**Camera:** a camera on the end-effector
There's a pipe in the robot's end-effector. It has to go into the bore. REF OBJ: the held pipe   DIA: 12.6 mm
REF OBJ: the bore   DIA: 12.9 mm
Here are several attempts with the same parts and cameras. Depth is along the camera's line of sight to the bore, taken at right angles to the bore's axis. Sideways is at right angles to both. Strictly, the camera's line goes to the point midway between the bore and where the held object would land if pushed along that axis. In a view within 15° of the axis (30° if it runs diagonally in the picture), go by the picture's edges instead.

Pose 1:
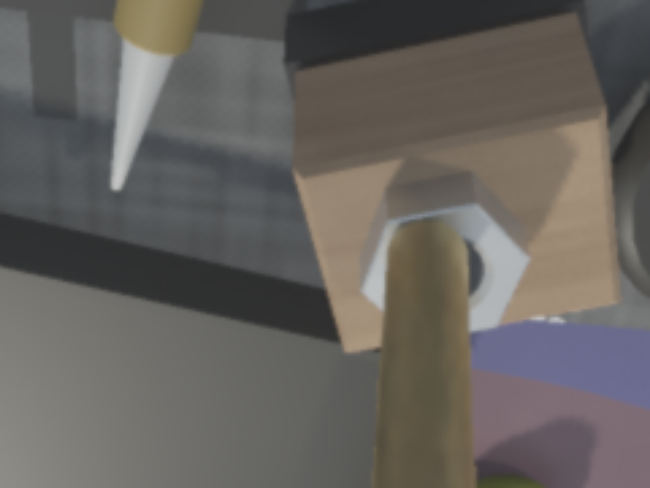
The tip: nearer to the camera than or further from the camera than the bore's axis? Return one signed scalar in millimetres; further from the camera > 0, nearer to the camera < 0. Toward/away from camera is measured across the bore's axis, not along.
-4.9
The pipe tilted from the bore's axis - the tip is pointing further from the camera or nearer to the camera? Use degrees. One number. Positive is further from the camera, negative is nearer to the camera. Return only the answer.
5

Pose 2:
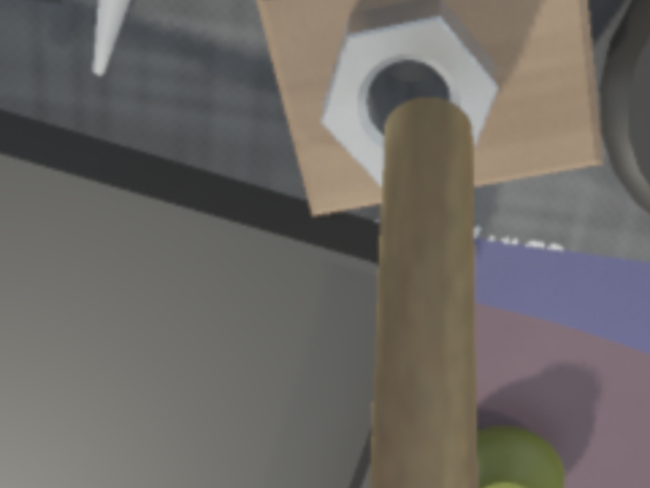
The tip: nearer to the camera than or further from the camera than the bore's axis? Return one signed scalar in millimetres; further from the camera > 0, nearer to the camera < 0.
-1.3
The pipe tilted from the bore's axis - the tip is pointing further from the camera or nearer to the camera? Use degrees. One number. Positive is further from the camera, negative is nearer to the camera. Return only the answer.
-18

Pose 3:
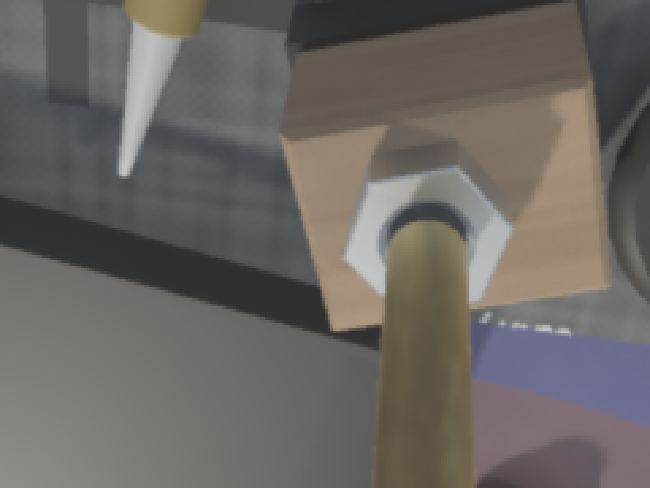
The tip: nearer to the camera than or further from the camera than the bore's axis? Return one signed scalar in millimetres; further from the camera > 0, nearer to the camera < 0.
0.0
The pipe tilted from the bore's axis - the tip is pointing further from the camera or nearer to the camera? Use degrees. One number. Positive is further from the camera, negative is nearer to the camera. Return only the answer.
0

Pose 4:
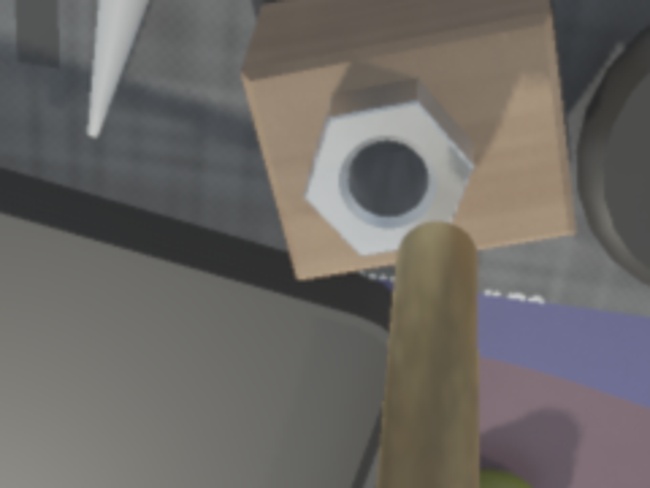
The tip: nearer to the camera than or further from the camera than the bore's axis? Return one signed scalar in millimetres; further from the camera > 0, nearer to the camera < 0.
7.6
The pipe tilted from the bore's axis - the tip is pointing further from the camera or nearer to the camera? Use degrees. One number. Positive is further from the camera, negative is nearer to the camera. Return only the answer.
-2

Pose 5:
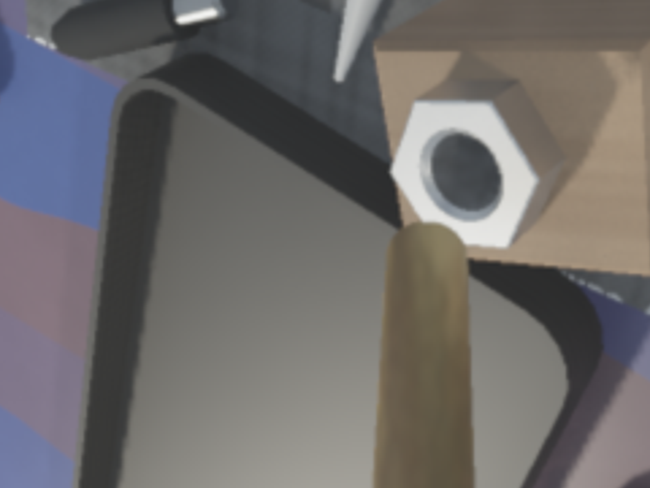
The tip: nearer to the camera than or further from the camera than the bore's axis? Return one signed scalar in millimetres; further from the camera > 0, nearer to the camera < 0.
3.8
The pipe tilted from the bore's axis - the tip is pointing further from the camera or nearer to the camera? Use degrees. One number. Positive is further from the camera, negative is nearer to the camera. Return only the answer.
22

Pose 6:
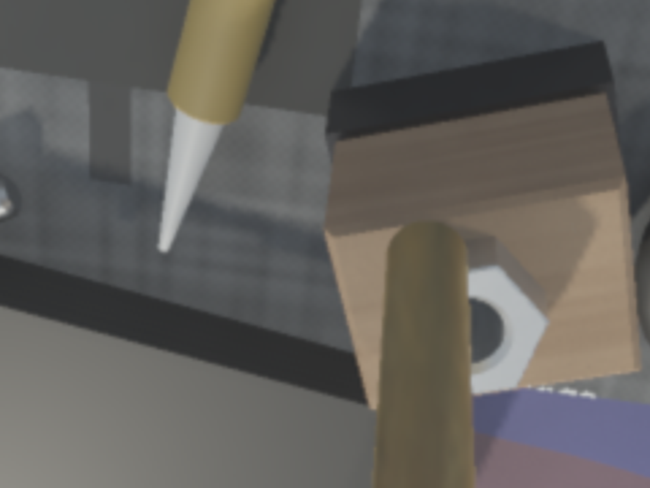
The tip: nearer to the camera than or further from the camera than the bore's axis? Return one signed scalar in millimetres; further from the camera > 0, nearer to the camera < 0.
-15.1
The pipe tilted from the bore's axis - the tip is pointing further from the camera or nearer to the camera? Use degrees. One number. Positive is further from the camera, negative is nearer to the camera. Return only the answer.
0

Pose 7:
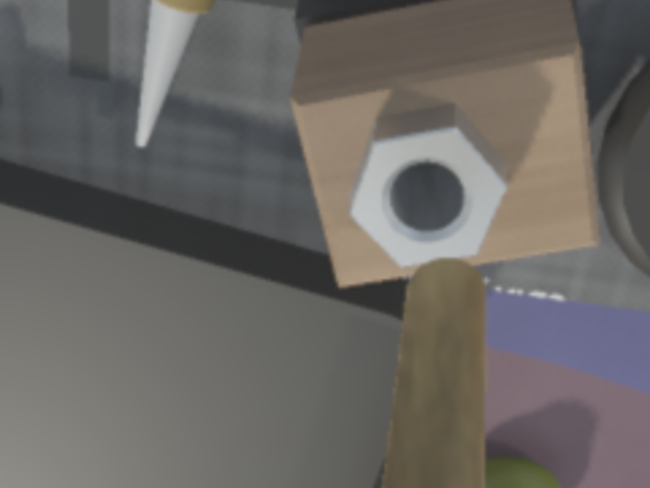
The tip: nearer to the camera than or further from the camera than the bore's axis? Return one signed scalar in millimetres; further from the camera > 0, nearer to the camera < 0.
4.4
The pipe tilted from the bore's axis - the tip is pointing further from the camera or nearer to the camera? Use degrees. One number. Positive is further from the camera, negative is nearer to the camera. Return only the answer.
5

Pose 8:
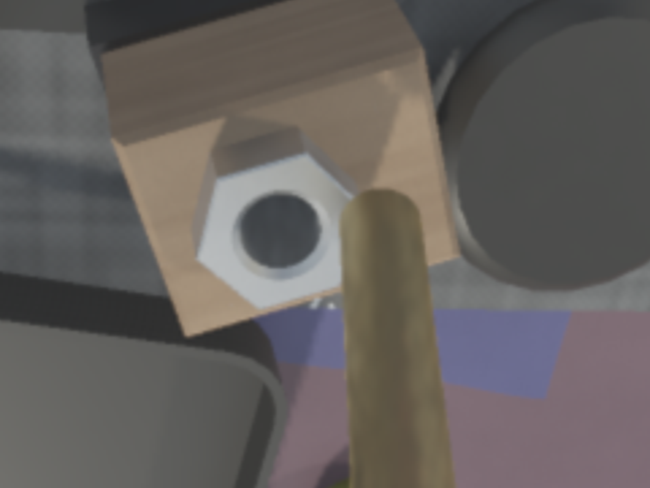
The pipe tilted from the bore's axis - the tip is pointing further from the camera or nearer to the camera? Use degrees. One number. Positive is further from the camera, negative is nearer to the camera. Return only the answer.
-1
